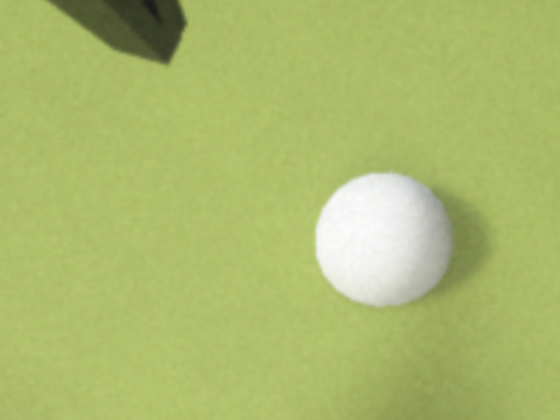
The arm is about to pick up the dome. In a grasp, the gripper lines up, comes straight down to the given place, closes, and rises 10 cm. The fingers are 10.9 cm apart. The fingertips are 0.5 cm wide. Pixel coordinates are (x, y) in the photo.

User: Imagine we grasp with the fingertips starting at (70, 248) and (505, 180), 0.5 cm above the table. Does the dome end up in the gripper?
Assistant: No.
